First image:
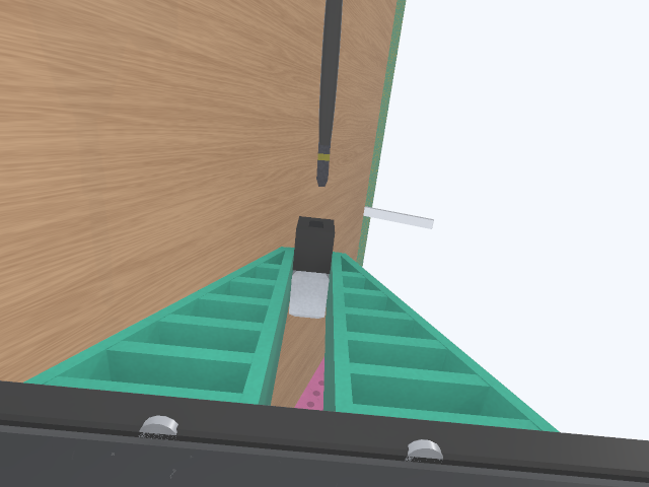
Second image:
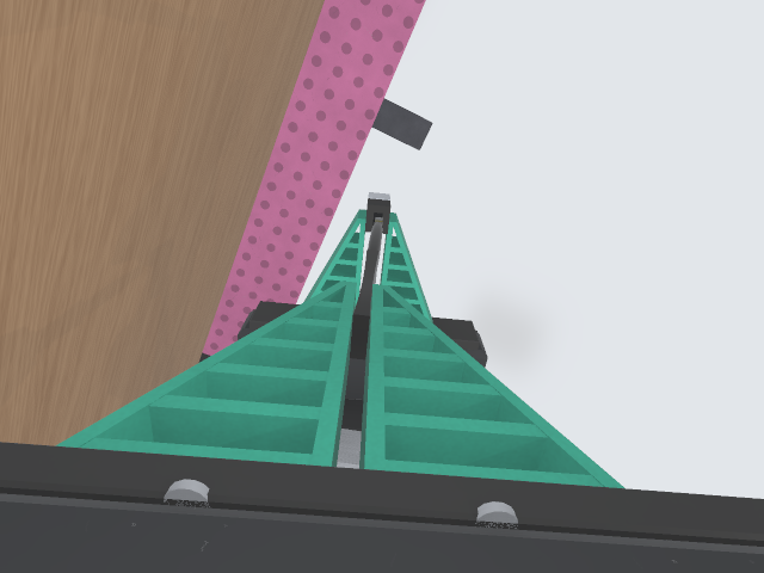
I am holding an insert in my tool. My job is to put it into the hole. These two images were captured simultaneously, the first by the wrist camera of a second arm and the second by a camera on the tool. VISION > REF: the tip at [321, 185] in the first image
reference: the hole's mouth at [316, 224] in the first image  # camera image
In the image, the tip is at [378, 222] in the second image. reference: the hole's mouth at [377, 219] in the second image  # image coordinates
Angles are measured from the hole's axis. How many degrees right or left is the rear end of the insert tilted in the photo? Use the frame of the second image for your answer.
2° left.
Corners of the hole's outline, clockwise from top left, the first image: [309, 220], [322, 221], [322, 228], [308, 226]
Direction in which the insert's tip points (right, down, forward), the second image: [0.04, -0.40, 0.91]
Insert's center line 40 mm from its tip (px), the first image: [332, 33]
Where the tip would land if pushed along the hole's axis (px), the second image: [379, 215]
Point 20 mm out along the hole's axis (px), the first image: [323, 157]
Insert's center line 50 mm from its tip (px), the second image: [372, 260]
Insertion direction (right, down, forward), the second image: [0.00, -0.41, 0.91]

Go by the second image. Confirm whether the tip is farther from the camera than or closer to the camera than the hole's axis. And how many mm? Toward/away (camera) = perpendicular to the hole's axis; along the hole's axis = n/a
Closer, 2 mm
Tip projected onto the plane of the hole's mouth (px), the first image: [317, 222]

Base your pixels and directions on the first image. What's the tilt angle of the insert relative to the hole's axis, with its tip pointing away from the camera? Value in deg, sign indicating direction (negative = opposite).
0
